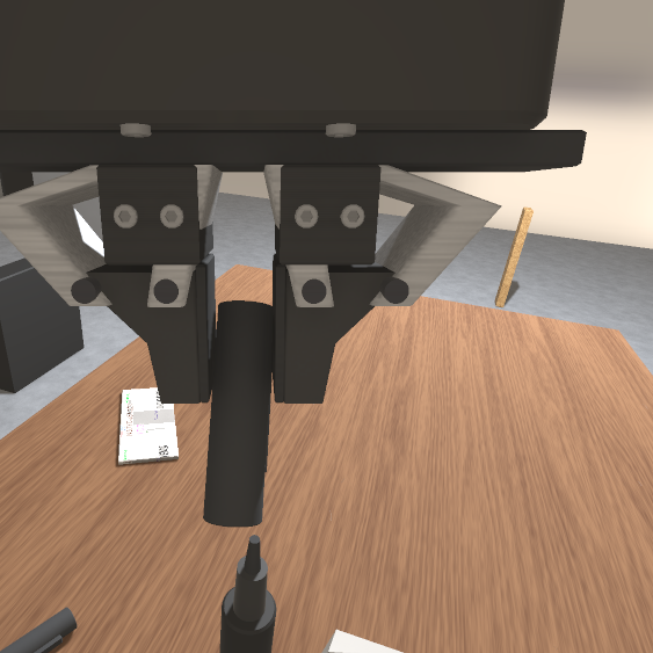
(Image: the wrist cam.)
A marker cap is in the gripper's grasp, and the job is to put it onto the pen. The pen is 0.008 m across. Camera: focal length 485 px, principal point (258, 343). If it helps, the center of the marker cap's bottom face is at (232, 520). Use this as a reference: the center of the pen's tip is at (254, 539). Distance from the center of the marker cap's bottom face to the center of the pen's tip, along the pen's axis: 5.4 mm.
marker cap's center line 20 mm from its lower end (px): (238, 427)
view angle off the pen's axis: 40.8°
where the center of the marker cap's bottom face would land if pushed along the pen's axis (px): (231, 537)
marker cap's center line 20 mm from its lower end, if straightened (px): (236, 448)
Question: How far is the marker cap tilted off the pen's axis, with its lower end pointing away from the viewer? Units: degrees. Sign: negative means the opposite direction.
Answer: -34.9
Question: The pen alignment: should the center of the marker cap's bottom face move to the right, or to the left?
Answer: right
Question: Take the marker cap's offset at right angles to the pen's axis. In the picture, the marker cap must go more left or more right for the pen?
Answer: More right
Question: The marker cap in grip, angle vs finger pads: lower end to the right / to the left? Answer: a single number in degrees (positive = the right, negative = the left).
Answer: -3.4
